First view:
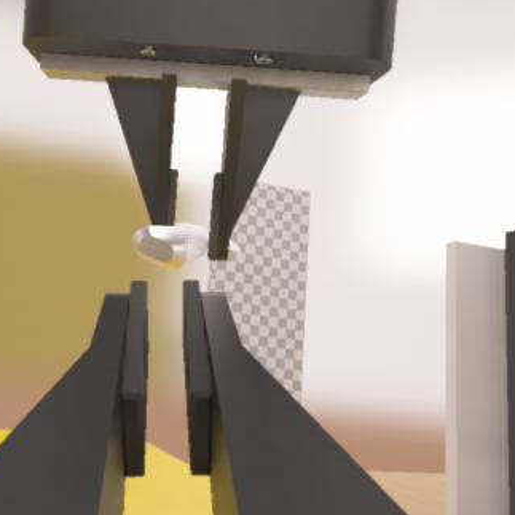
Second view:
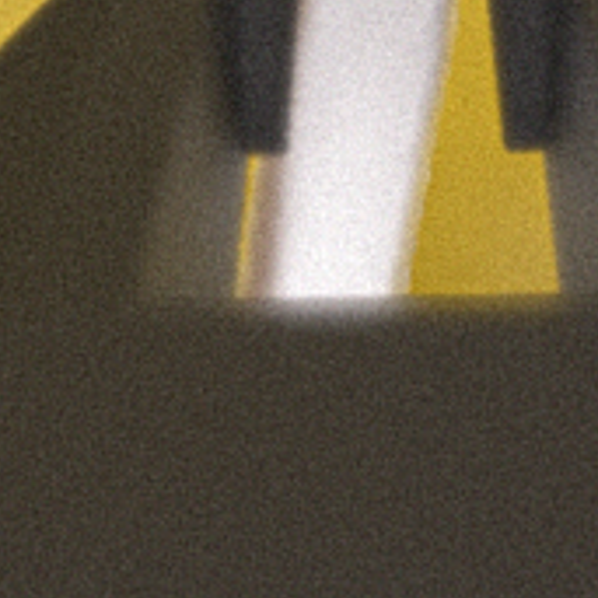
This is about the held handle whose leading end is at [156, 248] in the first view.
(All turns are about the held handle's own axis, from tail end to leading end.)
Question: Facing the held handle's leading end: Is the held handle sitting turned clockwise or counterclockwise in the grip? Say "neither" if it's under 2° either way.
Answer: clockwise

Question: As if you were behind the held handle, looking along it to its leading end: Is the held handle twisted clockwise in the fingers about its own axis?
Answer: no

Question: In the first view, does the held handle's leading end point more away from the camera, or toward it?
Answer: toward

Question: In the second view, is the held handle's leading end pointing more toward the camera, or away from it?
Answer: away

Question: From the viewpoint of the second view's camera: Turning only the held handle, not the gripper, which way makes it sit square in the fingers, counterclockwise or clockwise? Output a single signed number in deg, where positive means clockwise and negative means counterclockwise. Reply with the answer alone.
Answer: 19
